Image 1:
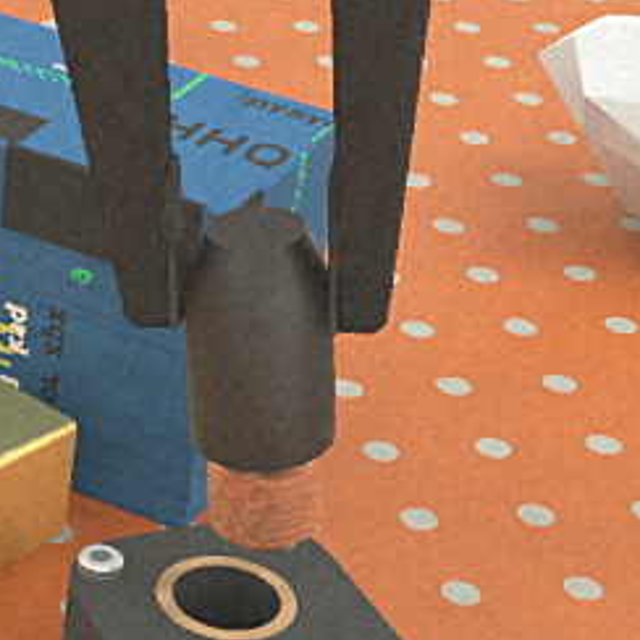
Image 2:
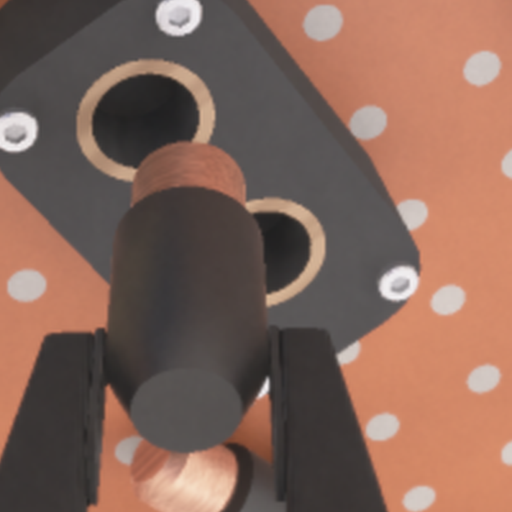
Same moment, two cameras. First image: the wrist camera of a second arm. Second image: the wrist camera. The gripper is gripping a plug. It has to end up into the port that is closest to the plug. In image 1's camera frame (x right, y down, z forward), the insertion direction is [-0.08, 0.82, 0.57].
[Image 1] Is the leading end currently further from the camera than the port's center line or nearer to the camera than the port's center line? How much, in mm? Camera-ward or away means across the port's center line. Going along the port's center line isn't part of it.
1.7 mm nearer
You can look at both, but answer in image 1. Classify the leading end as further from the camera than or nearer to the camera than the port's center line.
nearer
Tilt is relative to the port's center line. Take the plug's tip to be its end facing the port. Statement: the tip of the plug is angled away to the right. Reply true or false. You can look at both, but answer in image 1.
true
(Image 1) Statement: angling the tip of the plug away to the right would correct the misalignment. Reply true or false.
false
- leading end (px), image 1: (266, 529)
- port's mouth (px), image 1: (226, 597)
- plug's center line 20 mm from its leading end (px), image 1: (261, 389)
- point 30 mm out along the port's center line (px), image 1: (261, 395)
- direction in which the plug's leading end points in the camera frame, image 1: [0.10, 0.82, 0.57]
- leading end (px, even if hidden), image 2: (189, 179)
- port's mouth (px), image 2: (145, 121)
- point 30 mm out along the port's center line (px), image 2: (184, 252)
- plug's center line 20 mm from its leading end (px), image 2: (187, 279)
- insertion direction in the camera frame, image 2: [-0.22, -0.46, 0.86]
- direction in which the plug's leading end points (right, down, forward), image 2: [-0.05, -0.50, 0.86]
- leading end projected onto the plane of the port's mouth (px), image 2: (172, 129)
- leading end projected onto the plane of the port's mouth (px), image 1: (251, 610)
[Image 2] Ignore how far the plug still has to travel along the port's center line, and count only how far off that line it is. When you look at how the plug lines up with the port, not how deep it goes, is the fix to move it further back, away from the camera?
No
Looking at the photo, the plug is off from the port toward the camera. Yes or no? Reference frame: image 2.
No
